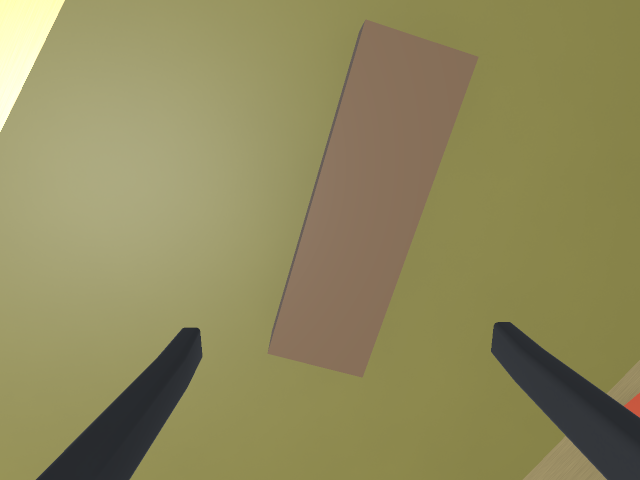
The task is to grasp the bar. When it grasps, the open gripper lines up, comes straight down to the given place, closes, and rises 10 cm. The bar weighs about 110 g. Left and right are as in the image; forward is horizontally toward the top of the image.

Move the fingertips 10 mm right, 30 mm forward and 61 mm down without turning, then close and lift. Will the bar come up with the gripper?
Yes

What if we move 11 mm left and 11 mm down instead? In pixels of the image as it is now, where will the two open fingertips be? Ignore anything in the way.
(174, 328) and (445, 323)
